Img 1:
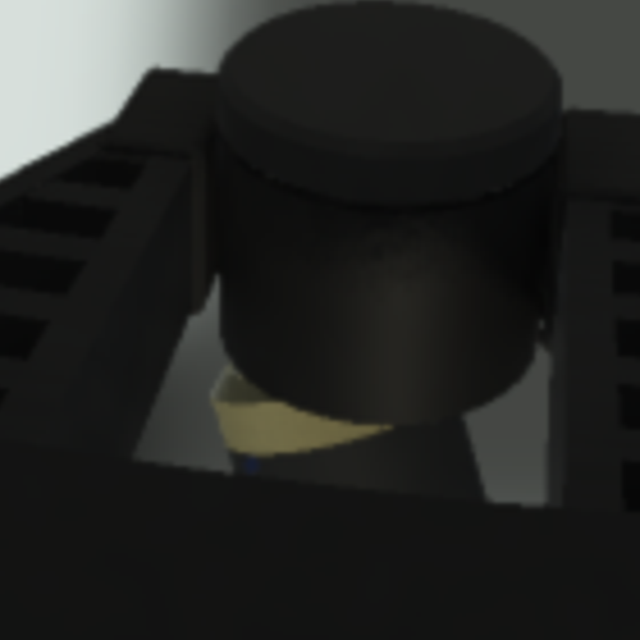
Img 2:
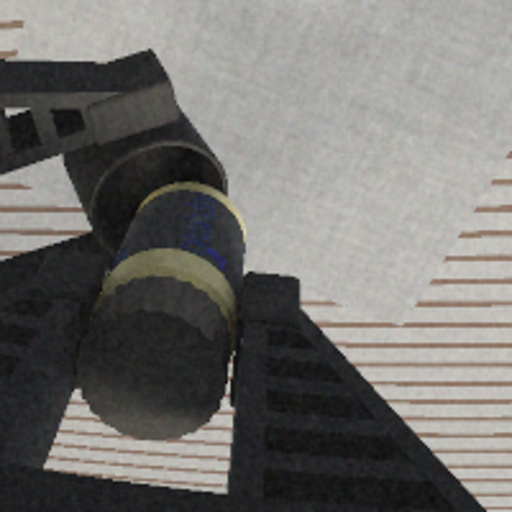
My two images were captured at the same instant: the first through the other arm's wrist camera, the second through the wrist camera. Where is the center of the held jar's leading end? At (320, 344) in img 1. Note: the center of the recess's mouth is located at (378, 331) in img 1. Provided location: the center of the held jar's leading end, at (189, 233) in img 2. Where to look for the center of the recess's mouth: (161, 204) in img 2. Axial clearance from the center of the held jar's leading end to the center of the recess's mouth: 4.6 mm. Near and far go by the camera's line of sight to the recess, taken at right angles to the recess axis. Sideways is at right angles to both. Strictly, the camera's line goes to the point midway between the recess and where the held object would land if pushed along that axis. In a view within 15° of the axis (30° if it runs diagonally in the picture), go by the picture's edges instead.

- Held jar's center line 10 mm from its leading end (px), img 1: (348, 441)
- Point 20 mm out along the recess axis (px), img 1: (372, 494)
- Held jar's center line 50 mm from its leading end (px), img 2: (157, 351)
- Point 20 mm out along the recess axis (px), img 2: (194, 261)
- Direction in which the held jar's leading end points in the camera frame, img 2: [0.04, -0.27, 0.96]
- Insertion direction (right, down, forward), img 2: [-0.37, -0.48, 0.80]
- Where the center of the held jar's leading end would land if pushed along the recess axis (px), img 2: (182, 221)
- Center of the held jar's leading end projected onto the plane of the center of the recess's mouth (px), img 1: (321, 305)

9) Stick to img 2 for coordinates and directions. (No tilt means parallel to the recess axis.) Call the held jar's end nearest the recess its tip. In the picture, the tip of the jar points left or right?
right

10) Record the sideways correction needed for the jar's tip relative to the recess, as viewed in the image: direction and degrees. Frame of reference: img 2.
Left, 16°

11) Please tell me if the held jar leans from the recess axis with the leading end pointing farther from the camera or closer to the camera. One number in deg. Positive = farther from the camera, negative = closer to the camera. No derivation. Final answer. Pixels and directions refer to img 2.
24

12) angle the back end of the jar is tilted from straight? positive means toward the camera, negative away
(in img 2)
+24°

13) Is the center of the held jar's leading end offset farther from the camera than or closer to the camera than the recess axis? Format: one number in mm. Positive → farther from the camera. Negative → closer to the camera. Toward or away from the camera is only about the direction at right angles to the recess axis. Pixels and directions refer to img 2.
6

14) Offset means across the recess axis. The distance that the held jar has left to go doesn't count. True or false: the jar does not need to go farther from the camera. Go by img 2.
True
